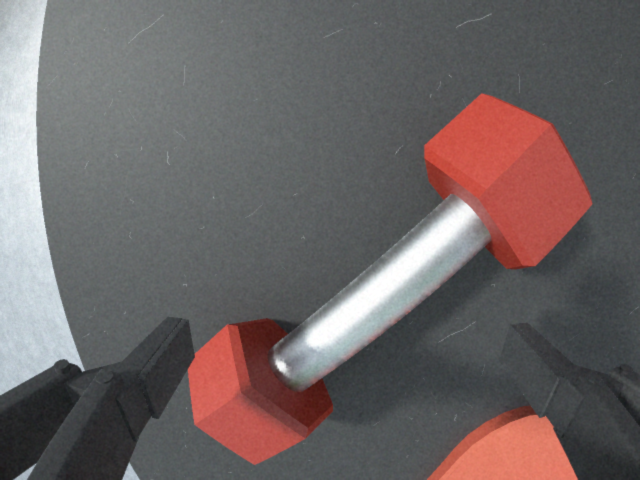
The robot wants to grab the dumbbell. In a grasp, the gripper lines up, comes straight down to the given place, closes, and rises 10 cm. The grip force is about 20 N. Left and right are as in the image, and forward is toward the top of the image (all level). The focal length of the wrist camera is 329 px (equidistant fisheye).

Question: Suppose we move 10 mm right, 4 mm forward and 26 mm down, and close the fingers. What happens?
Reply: It slips out of the fingers as they lift.
